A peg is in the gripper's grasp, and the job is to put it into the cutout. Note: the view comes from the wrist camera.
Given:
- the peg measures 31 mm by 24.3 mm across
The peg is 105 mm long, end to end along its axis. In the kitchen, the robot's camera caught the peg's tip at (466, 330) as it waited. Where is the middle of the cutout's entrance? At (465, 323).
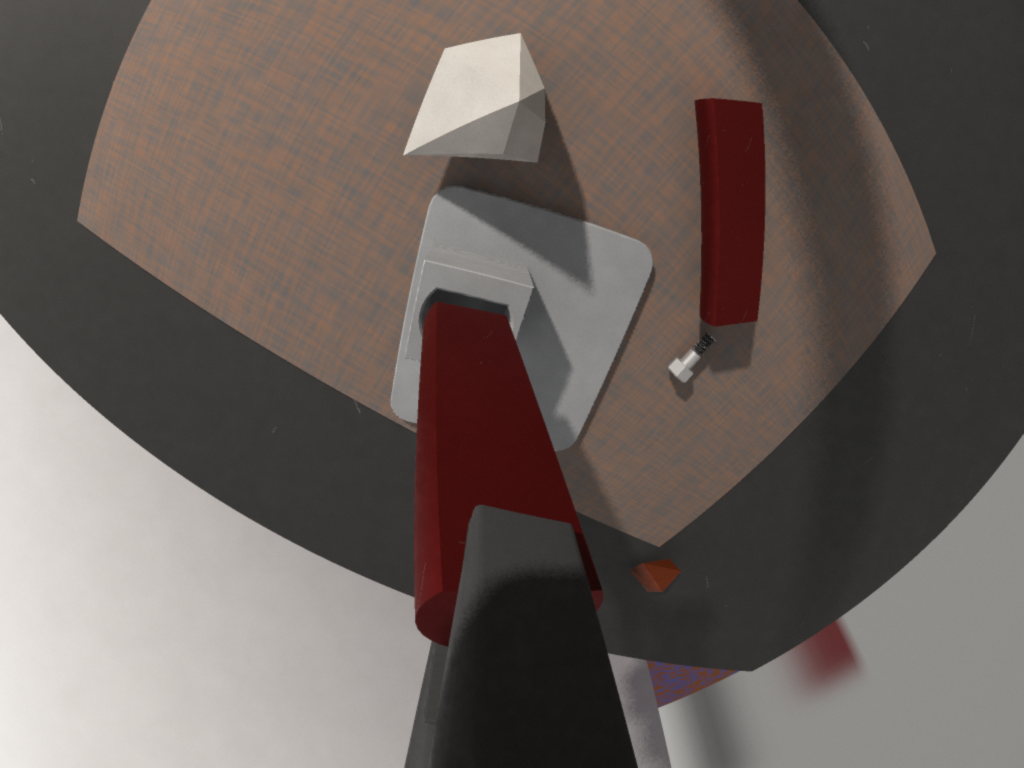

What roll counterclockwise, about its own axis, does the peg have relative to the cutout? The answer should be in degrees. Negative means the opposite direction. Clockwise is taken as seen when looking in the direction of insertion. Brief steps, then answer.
Across its tip, its midline runs from (424, 322) to (507, 338)
Matched to the cutout, that would run from (424, 322) to (507, 338)
So it's rolled about 0°
So: 0
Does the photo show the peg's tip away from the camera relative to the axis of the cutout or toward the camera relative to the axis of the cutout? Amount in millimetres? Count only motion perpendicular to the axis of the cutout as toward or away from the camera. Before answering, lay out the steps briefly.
Tip at (466, 330), cutout at (465, 323)
Gap along the axis ≈ 13.6 mm
Pushed straight in, it lands at (467, 316)
Its miss has a component of 7.5 px toward the camera
Scale that way ≈ 2.37 px/mm
Offset = 7.5 / 2.37 = 3.2 mm
So: 3.2 mm toward
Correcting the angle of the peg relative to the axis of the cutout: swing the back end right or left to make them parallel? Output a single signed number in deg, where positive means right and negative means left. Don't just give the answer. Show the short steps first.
Tip at (466, 330)
50 mm back along its center line: (478, 415)
If it were straight, that would be at (457, 411)
The difference has a component of 21.1 px right
At about 3.93 px/mm, that's 21.1 / 3.93 = 5.4 mm
Its back end leans asin(5.4 / 50) = 6° that way, so its tip points left
So: -6
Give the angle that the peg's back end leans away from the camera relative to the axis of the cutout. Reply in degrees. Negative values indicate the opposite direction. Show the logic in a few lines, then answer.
If it were straight, the peg would be seen about 24° from end-on
It's seen about 26° from end-on
Its back end leans 26 - 24 = 2° away from the camera, so its tip points toward the camera
So: 2
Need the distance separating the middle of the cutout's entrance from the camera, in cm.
16.3 cm
